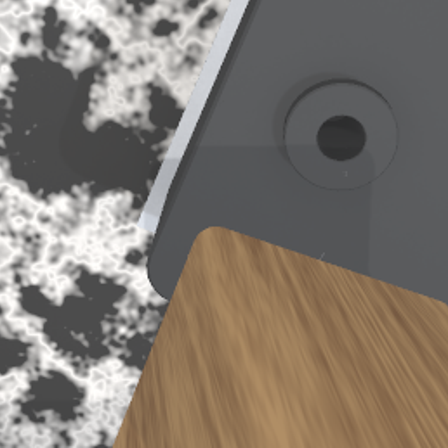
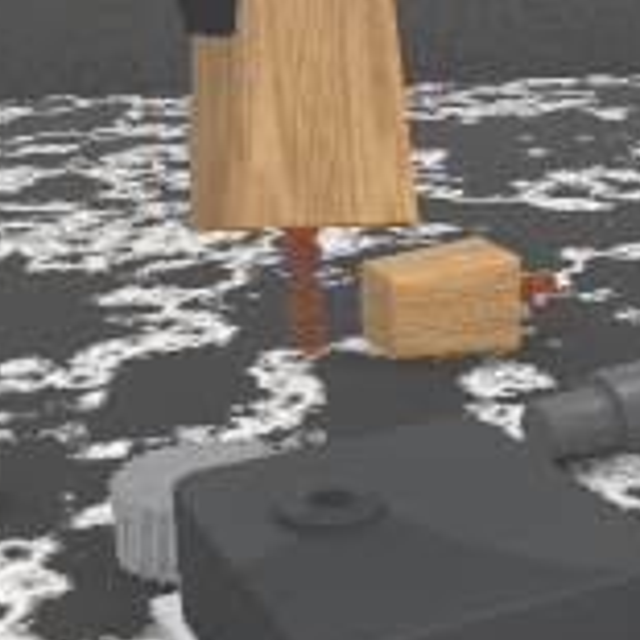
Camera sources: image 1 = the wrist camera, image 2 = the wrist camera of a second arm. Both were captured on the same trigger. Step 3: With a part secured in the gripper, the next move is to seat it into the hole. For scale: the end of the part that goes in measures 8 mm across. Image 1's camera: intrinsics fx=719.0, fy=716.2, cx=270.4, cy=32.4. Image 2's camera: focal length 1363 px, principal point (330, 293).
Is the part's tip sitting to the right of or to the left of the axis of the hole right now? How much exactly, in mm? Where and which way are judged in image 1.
17.3 mm left
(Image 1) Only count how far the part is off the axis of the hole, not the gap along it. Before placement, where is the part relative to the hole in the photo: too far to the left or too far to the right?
It's too far to the left.
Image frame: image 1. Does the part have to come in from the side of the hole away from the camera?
Yes
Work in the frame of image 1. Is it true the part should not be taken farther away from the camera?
Yes
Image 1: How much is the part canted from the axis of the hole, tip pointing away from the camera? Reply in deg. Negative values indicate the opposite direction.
10
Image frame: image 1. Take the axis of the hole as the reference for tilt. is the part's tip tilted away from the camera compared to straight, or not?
yes
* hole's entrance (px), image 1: (341, 138)
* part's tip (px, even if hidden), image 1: (252, 315)
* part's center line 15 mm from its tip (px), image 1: (271, 368)
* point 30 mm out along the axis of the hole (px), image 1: (360, 213)
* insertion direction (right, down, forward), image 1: [0.00, -0.24, 0.97]
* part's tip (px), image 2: (306, 349)
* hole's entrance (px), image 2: (329, 497)
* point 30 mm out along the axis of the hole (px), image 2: (323, 357)
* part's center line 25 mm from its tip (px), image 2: (299, 210)
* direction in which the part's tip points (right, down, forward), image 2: [0.05, 1.00, 0.03]
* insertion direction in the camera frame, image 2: [0.04, 0.96, 0.29]
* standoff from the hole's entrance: 38.7 mm
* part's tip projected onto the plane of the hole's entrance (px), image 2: (315, 543)
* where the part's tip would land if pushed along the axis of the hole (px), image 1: (257, 194)
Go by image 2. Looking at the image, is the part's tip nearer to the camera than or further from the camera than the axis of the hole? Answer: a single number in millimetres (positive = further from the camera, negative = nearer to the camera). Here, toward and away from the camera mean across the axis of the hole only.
-19.8
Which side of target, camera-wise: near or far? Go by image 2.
Near.
